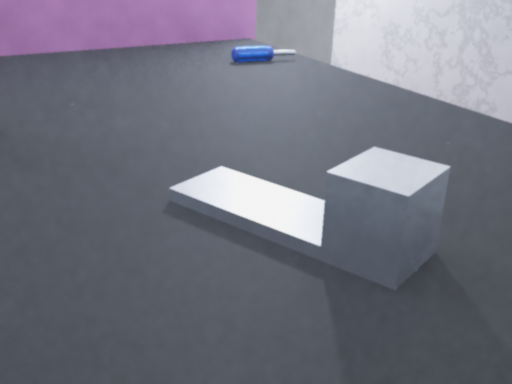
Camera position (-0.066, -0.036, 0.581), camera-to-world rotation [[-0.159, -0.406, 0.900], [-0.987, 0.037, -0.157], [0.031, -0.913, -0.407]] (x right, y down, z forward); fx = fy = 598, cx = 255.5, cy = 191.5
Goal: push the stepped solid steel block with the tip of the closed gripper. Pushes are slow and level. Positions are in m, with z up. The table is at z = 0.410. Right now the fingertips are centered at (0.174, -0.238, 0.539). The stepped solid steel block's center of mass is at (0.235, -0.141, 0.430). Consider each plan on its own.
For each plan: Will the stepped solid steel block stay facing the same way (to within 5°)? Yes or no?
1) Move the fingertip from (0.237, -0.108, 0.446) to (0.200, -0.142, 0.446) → No
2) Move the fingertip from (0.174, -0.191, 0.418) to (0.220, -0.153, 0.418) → Yes
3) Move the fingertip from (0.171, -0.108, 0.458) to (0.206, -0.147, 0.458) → No
